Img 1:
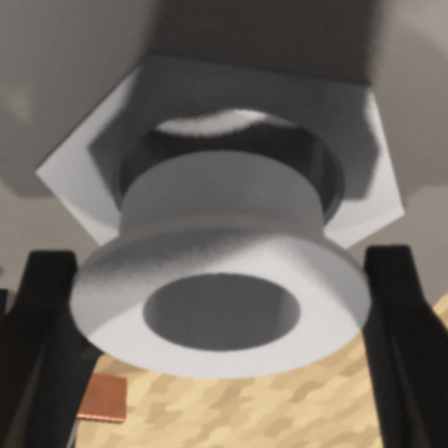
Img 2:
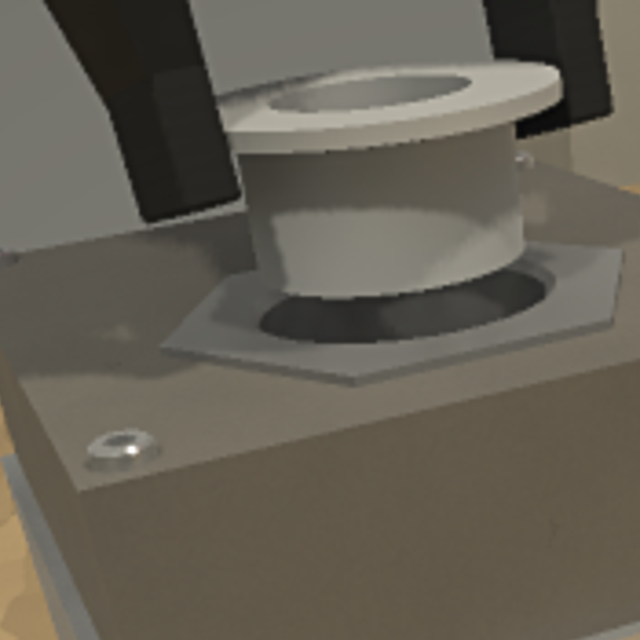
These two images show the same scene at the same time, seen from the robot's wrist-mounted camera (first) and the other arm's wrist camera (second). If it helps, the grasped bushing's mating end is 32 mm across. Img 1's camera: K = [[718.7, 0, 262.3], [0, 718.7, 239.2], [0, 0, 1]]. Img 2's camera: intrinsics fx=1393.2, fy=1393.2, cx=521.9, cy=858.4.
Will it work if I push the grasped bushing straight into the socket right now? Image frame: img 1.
Yes. It's lined up and straight, so push it straight in.
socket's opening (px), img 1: (229, 194)
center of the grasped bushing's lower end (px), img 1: (222, 218)
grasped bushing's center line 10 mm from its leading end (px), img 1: (222, 271)
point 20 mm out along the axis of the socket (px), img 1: (229, 299)
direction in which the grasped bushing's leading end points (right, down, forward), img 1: [-0.03, -0.81, 0.58]
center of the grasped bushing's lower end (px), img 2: (392, 258)
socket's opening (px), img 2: (402, 295)
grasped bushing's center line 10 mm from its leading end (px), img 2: (379, 168)
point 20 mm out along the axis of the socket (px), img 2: (378, 113)
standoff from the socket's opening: 5 mm
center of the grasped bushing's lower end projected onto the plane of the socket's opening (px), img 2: (397, 298)
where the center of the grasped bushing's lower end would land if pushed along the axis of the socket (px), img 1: (222, 196)
